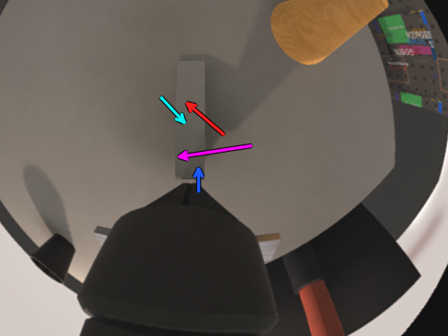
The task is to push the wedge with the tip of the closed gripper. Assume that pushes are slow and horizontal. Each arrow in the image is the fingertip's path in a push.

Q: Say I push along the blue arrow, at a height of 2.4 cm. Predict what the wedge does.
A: It slides along with almost no turn.
